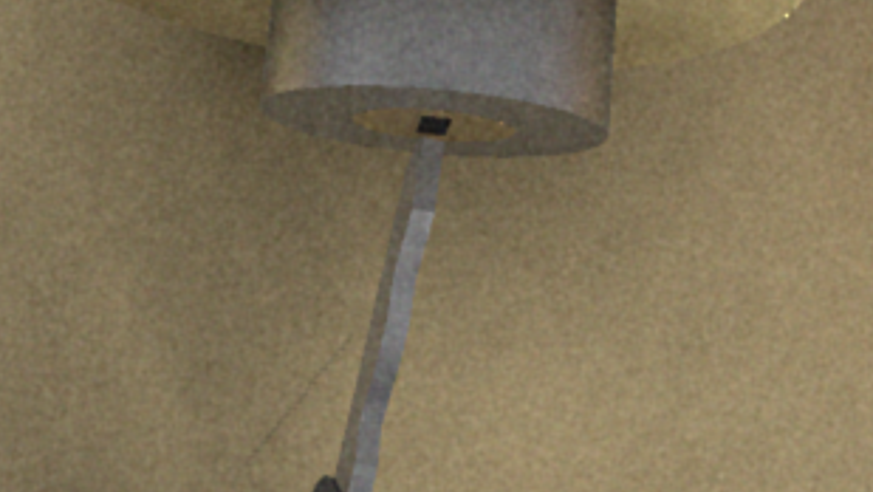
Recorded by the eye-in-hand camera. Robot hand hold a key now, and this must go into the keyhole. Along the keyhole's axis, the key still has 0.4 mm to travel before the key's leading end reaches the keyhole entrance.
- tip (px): x=432, y=139
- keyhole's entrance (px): x=433, y=125
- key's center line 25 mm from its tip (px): x=365, y=427
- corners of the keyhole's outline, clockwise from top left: x=421, y=114, x=453, y=117, x=445, y=135, x=415, y=132
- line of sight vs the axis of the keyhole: 79°
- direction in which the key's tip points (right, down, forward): [0.22, -0.97, 0.07]
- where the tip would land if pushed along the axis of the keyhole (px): x=432, y=134
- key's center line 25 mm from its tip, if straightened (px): x=406, y=438

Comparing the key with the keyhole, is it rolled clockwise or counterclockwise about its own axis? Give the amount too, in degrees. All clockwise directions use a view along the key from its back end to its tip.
clockwise, 9°

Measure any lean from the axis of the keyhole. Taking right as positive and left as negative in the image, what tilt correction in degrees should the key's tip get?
-8°

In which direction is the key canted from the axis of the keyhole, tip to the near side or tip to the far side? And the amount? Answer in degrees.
near side, 8°

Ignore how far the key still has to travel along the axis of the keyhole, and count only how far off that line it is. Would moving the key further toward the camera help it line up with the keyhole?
Yes

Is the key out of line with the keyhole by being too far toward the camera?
No
